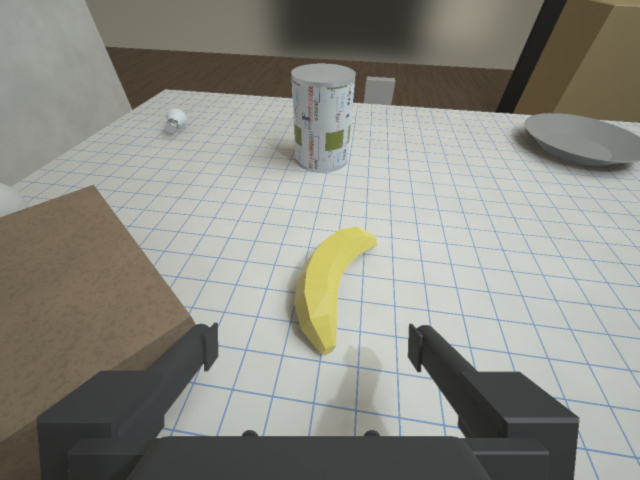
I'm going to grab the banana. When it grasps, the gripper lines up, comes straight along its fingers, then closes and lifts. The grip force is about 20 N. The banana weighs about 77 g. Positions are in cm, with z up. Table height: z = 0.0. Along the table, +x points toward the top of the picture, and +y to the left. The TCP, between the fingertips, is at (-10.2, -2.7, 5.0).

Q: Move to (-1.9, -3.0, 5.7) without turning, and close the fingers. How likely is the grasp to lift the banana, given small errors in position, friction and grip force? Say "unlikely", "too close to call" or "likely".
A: unlikely

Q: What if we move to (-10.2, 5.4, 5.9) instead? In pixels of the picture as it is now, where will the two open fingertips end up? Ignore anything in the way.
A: (65, 330) and (265, 331)

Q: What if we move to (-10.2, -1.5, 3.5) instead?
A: (203, 350) and (382, 351)
